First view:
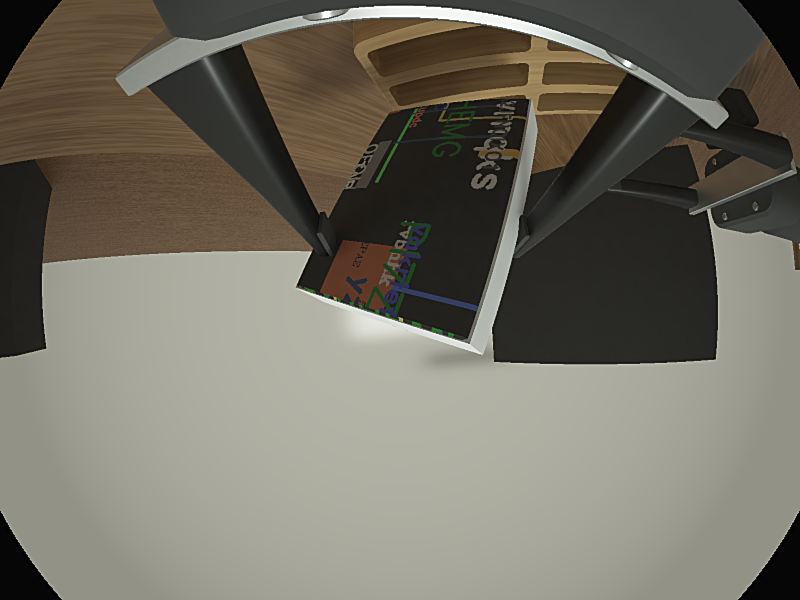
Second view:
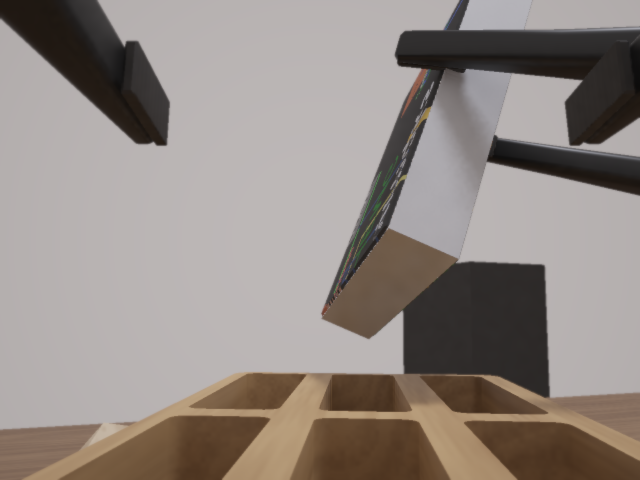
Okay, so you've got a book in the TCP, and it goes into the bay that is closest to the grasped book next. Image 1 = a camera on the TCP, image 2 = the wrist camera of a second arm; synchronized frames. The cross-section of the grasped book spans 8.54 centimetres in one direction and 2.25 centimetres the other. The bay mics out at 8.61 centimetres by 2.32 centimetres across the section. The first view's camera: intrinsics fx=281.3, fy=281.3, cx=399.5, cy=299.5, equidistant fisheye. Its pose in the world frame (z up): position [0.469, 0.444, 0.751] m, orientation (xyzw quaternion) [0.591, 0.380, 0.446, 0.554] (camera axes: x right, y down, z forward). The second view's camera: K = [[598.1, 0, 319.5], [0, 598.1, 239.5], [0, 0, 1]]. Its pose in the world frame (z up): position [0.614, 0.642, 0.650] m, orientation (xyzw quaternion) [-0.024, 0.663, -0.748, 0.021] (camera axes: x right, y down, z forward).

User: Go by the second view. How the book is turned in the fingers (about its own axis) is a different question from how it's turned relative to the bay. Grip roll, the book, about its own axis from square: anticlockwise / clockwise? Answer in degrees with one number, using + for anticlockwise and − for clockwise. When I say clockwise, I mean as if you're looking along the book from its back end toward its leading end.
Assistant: 29
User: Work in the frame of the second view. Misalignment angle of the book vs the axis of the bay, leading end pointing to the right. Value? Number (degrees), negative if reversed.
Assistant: -18
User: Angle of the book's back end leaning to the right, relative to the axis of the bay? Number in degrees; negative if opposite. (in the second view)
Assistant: 18
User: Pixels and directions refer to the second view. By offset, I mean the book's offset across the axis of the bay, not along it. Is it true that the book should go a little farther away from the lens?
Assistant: No
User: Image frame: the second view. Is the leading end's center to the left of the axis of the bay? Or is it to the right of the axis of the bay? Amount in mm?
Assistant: 4.2 mm right
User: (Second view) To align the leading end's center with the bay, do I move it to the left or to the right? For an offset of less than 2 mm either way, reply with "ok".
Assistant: Left
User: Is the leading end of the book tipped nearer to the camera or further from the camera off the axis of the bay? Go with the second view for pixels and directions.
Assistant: Nearer
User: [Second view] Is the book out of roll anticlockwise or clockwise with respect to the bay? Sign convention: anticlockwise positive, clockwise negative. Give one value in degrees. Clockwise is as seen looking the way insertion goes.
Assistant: 13
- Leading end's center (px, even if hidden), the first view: (458, 116)
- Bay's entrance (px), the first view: (460, 82)
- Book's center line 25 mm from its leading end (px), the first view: (446, 145)
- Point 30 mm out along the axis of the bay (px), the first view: (470, 119)
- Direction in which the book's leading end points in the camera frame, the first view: [0.36, -0.92, 0.17]
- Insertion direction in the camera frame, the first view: [-0.11, -0.99, -0.01]
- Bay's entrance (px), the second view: (363, 388)
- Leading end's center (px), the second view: (376, 294)
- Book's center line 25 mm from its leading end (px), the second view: (398, 233)
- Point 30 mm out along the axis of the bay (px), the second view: (363, 292)
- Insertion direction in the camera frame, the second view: [-0.01, 0.99, -0.12]
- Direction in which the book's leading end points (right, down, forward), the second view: [-0.34, 0.82, -0.45]
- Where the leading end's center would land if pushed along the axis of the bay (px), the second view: (376, 386)
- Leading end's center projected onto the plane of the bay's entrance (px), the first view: (449, 80)
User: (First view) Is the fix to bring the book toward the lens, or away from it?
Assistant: Away from the lens, 4.4 mm.
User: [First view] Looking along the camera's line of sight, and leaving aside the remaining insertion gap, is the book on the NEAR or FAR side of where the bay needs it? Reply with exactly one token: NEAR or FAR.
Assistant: NEAR
